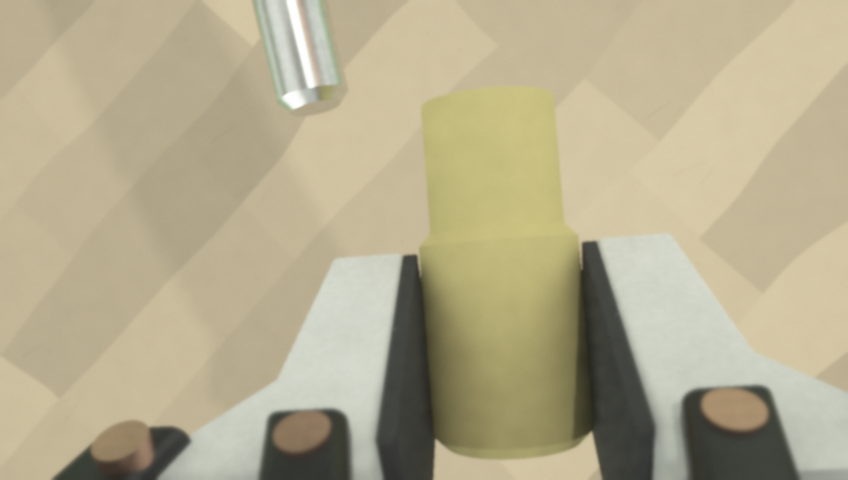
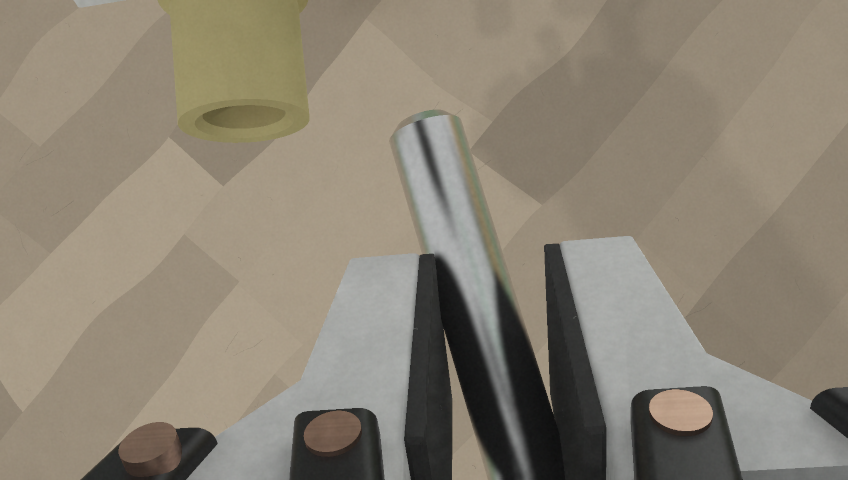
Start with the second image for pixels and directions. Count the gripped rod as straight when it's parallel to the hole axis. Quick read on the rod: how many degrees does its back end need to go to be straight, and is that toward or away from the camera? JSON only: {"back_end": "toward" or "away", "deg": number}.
{"back_end": "away", "deg": 2}

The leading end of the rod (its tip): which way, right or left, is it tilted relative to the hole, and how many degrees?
Left, 9°

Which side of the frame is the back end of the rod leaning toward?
Right

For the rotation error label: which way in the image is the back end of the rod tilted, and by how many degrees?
Right, 9°

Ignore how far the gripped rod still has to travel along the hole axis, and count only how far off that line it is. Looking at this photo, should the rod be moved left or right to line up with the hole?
It should be moved left.

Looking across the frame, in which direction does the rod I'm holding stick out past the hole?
To the right.

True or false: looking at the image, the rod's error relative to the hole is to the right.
True
